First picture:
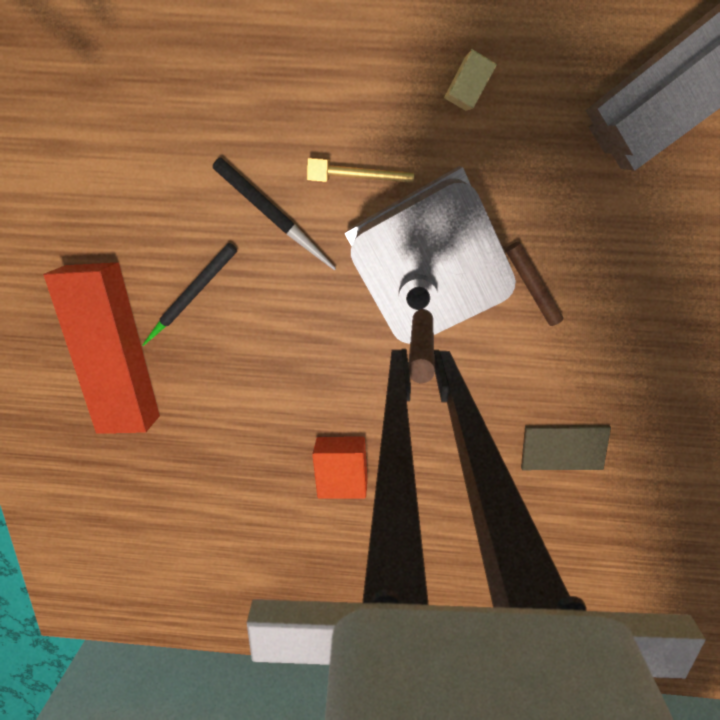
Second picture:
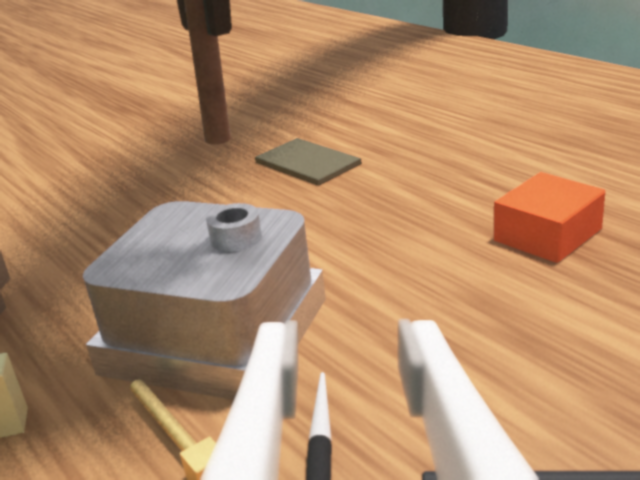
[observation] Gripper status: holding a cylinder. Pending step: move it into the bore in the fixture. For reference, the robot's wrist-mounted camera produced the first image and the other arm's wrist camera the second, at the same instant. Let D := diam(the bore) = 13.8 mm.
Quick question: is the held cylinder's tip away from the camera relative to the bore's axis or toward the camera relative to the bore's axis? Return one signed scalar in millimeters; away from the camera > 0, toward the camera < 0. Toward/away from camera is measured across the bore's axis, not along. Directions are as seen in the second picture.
0.7
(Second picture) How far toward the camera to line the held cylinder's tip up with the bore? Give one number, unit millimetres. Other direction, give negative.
0.7
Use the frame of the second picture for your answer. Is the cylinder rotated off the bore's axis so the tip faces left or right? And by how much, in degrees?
left, 2°
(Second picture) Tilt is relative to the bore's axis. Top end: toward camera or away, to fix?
away
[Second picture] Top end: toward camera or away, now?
toward
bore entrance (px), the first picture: [418, 298]
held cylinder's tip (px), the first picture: [422, 318]
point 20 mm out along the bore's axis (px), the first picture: [419, 309]
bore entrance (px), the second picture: [232, 215]
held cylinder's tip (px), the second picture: [217, 138]
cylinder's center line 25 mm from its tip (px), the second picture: [209, 79]
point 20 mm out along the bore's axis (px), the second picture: [224, 172]
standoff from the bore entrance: 34.7 mm
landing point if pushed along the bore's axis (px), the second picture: [231, 214]
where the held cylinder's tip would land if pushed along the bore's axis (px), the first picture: [419, 298]
